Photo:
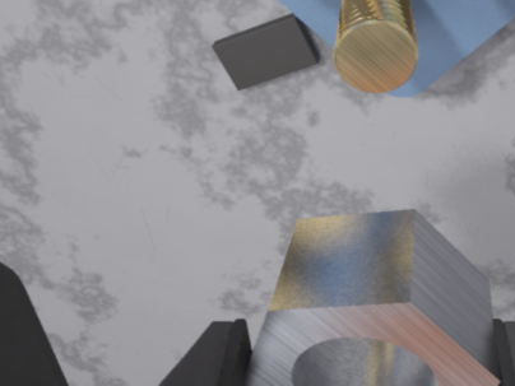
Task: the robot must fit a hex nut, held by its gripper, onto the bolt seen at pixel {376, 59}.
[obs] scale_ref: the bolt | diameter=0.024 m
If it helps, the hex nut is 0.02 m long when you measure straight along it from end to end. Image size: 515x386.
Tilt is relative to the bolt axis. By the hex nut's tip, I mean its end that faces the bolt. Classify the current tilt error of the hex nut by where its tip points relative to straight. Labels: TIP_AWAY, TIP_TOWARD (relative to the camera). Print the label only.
TIP_AWAY
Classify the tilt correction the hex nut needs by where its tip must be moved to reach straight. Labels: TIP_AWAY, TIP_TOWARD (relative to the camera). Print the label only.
TIP_TOWARD
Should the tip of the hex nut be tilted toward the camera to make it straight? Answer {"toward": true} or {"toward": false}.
{"toward": true}
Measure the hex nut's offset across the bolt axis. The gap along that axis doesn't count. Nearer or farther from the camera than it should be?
farther
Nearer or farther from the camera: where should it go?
nearer
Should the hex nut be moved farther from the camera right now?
No
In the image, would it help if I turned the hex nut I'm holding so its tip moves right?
No
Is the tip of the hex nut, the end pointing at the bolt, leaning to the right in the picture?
Yes
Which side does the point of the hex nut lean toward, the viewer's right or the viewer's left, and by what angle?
The viewer's right, 6°
